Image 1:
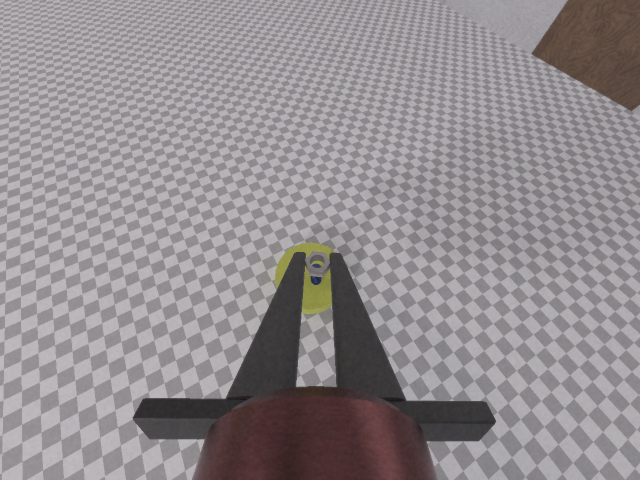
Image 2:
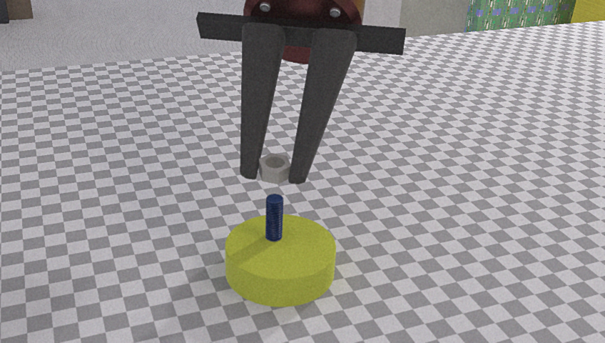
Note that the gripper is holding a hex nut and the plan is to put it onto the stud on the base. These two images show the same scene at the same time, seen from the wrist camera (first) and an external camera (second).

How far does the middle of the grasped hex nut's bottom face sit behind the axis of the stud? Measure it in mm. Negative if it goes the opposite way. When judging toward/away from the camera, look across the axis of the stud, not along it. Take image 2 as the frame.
2.8

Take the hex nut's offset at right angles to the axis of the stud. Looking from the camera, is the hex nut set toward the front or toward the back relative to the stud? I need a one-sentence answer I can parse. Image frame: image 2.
It is set toward the back.

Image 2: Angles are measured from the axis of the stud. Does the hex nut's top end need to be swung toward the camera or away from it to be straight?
The top end needs to be swung away from the camera.

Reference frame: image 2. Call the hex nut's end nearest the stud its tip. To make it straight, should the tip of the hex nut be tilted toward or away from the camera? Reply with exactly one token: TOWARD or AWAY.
TOWARD
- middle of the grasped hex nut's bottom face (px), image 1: (317, 267)
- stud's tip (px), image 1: (316, 269)
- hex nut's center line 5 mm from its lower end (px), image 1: (317, 262)
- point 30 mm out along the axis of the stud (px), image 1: (316, 248)
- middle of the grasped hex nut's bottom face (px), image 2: (274, 174)
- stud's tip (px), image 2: (274, 198)
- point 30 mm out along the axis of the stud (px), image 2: (276, 137)
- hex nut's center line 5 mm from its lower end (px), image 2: (274, 165)
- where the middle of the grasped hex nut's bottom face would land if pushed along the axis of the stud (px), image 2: (274, 194)
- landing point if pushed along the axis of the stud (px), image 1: (317, 273)

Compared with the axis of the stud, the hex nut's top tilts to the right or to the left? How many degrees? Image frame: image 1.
left, 1 deg
